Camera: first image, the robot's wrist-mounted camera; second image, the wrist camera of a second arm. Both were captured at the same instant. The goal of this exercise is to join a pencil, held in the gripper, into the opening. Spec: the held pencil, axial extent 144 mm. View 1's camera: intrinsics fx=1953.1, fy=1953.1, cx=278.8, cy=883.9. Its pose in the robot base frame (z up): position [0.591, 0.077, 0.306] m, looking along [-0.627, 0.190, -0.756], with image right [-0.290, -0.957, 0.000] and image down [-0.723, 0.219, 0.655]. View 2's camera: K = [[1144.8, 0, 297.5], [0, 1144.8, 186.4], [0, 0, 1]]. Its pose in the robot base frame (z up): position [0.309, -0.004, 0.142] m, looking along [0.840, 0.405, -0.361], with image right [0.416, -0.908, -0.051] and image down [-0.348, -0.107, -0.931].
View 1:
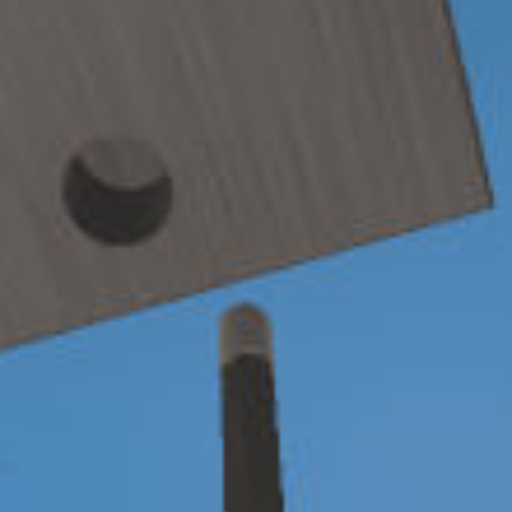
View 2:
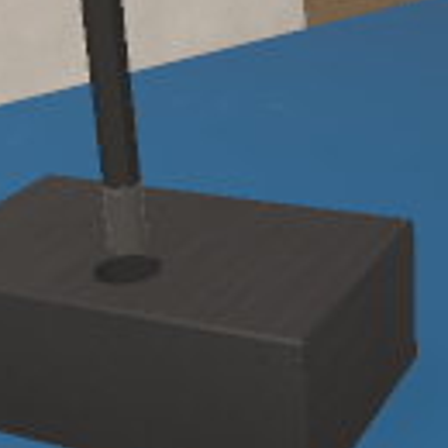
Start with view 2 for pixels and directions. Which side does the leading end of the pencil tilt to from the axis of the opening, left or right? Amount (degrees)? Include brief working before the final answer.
Leading end at (129, 249)
30 mm back along its center line: (113, 104)
If it were straight, that would be at (112, 102)
The difference has a component of 0.5 px right
At about 5.44 px/mm, that's 0.5 / 5.44 = 0.1 mm
Its rear end leans asin(0.1 / 30) = 0° that way
So: 0°
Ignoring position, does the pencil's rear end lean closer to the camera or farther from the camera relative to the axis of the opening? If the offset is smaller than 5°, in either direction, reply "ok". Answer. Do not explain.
ok
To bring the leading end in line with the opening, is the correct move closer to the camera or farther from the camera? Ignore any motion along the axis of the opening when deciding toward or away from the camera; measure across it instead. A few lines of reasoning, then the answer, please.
View 2: leading end at (129, 249), opening at (127, 268)
View 1: leading end at (244, 324), opening at (117, 192)
Let g be the gap along the axis, d the offset away from view 2's camera, and s the offset to the right in view 2
s ≈ 0.7 mm
In view 2 it looks 3.7 mm out along the axis: 0.91 g + 0.41 d = 3.7
In view 1 it looks 20.0 mm across the axis (right is positive): -0.9 d + 0.44 s = 20.0
Solving: g = 13.9 mm, d = -21.9 mm
So: Farther
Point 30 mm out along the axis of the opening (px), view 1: (102, 284)
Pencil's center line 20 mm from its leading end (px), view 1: (248, 395)
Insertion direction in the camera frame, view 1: [0.00, -0.65, 0.76]
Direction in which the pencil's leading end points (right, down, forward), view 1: [-0.04, -0.67, 0.74]
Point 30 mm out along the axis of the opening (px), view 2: (112, 138)
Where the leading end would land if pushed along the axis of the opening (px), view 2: (136, 313)
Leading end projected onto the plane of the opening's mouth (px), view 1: (245, 282)
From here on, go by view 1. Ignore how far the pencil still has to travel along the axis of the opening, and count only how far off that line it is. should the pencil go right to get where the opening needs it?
no
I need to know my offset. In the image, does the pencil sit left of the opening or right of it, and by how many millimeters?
Right of it, 19.2 mm
